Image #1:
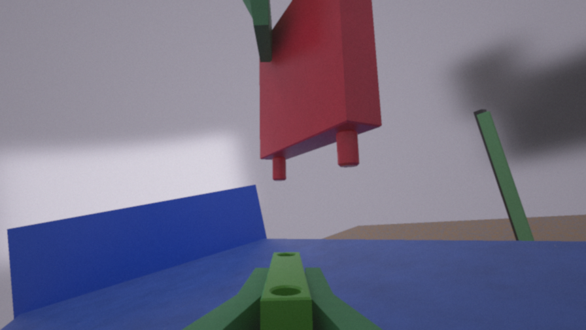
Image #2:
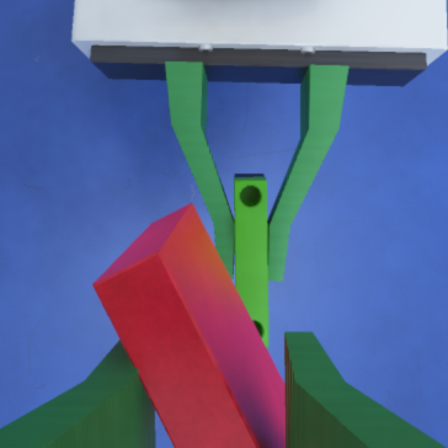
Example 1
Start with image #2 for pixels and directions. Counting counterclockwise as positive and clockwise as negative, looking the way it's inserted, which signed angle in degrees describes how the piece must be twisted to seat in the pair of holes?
-26°
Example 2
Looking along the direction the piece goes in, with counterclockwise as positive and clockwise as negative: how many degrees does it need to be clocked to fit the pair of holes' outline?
-26°
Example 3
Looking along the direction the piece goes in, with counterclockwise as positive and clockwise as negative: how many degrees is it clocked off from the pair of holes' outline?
26°
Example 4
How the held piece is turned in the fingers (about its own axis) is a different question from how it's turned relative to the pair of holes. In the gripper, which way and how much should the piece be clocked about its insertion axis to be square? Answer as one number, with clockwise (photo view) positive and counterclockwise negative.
26°
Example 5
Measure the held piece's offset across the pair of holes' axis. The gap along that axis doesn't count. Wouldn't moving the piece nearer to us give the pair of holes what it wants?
Yes
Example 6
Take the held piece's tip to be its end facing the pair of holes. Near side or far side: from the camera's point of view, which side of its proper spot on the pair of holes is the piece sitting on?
Far side
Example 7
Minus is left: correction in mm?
7.1 mm
